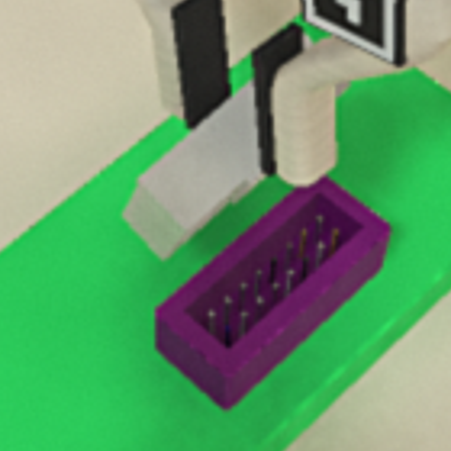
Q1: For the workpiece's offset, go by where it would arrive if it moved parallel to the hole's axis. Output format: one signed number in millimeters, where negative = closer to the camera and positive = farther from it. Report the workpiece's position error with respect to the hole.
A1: 9
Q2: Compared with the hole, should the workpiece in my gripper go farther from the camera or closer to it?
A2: It should go closer to the camera.
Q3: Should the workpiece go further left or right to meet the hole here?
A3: right
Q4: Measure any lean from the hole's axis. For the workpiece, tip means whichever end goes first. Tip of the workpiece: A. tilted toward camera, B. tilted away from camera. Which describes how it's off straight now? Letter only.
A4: B
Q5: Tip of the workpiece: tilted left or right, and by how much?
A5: Left by 11.2°
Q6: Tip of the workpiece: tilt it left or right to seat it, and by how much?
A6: Right by 11.2°
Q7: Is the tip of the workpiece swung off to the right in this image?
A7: No.
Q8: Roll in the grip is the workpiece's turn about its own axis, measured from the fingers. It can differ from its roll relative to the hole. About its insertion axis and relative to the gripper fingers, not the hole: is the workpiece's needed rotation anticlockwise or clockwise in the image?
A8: anticlockwise
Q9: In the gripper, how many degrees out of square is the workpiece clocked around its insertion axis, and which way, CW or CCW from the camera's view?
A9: 3.8° CW
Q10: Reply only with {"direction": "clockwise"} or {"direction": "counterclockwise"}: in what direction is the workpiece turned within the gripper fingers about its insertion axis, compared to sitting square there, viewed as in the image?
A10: {"direction": "clockwise"}
